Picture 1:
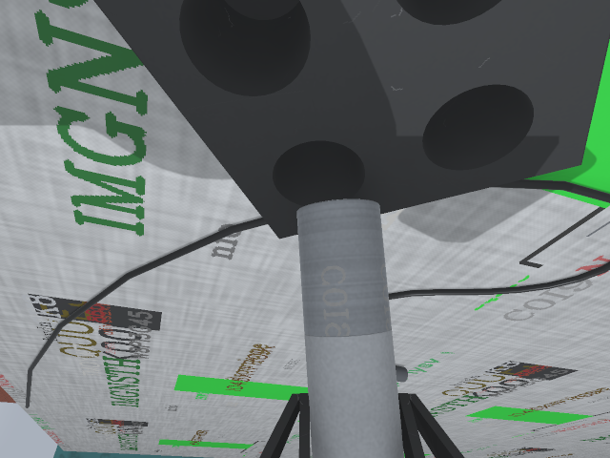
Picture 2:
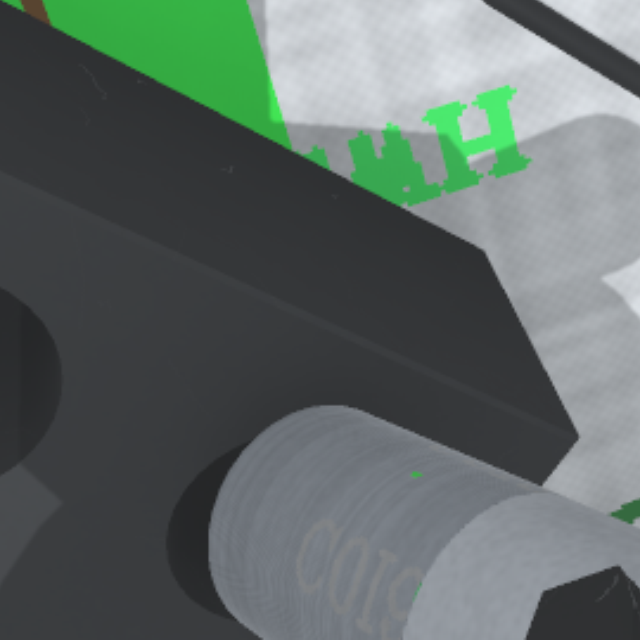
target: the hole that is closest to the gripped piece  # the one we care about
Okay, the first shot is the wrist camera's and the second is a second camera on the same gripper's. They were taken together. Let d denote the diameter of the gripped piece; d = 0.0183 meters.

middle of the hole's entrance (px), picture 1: (318,177)
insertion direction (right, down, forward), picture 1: [0.00, -0.79, 0.61]
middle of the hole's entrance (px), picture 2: (291,529)
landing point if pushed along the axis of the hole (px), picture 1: (336,189)
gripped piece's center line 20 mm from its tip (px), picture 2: (458,602)
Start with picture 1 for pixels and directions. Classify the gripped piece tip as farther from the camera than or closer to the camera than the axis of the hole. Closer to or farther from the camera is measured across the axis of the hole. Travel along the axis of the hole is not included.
farther
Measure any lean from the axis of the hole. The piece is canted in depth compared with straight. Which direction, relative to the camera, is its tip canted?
Toward the camera
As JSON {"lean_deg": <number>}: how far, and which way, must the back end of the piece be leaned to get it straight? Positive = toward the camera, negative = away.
{"lean_deg": 29}
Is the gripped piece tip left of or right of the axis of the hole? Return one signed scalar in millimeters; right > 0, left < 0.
3.9
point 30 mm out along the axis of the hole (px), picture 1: (322,299)
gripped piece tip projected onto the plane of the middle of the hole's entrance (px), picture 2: (301,473)
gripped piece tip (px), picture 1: (337,207)
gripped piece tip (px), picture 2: (312,519)
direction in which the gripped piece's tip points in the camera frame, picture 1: [-0.07, -0.99, 0.15]
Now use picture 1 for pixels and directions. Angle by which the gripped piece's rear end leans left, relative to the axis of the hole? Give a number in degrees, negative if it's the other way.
-1
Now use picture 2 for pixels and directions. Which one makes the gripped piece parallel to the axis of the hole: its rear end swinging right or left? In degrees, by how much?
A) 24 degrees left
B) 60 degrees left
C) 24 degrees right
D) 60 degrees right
A
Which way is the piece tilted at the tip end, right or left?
Left
